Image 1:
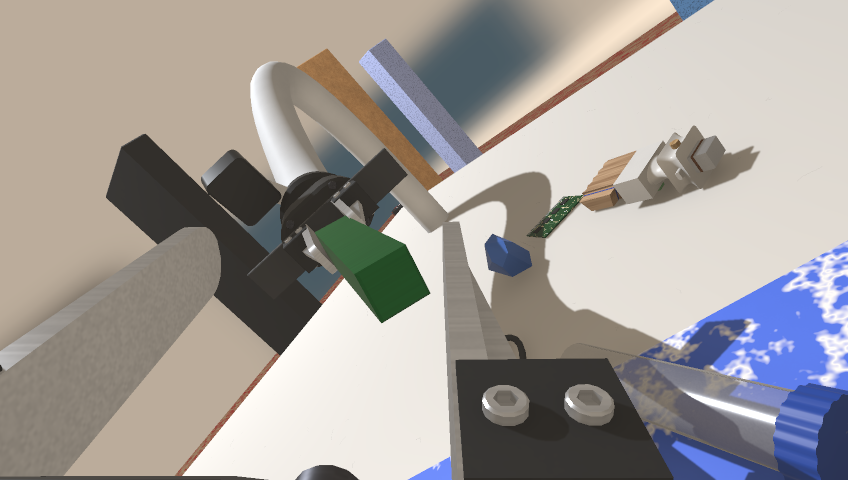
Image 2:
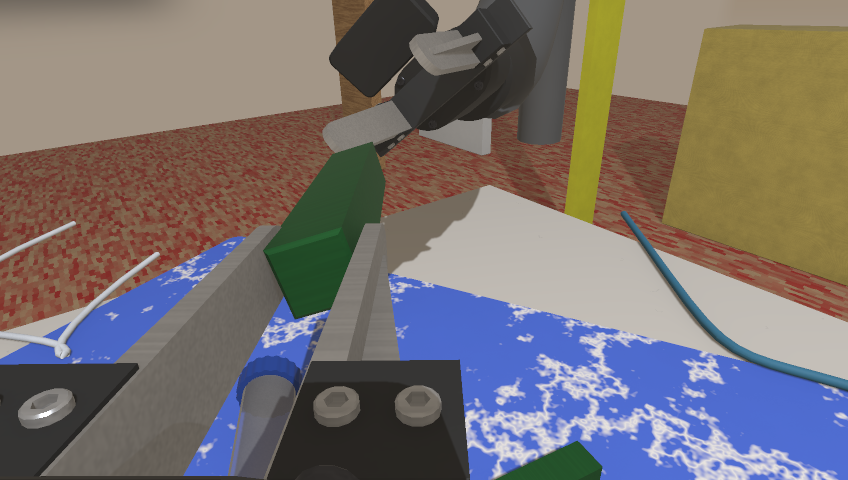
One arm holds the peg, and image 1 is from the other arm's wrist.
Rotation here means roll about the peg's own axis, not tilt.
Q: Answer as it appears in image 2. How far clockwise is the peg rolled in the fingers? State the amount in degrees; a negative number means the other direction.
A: -15.1
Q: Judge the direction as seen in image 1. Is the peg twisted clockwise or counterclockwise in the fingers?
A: clockwise
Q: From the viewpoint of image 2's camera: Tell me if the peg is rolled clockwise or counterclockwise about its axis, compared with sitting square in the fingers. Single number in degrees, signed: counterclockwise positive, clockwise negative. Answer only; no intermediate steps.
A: 15.1
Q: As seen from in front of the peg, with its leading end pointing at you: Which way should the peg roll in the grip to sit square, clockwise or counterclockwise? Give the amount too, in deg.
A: counterclockwise, 15.1°
